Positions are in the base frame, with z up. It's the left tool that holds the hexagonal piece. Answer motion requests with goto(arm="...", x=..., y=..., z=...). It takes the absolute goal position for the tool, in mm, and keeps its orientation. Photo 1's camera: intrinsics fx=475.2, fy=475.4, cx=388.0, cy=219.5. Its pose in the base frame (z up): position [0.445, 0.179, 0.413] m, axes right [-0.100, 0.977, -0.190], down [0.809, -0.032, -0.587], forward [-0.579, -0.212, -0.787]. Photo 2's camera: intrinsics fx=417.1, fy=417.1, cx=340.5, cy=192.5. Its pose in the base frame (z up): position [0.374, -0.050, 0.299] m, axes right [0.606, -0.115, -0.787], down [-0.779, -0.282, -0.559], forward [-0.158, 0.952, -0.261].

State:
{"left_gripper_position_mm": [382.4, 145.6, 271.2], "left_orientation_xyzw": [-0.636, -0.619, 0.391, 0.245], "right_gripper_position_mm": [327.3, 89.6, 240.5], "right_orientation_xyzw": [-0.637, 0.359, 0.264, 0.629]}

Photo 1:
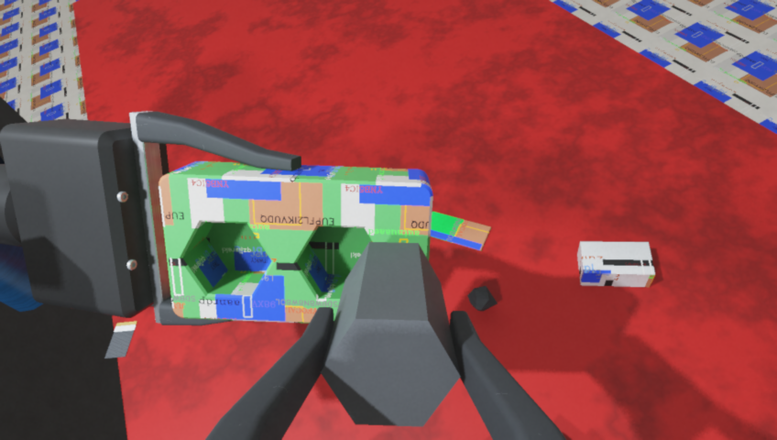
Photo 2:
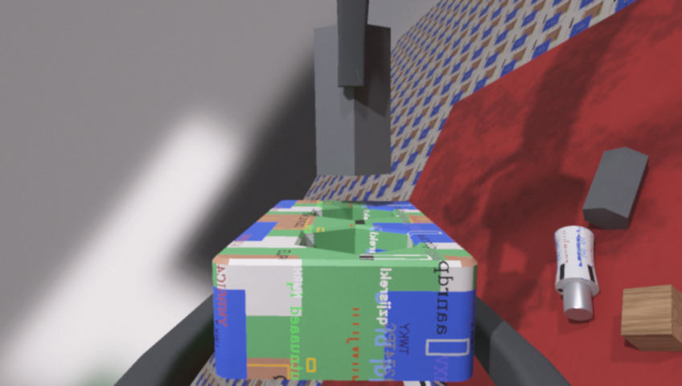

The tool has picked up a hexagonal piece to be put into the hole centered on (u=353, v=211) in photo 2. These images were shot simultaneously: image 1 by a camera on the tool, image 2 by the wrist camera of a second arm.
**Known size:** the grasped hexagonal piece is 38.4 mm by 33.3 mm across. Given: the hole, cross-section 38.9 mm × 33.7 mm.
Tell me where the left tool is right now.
[382.4, 145.6, 271.2]
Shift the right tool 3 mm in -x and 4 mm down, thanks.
goto(arm="right", x=324.3, y=89.6, z=236.5)
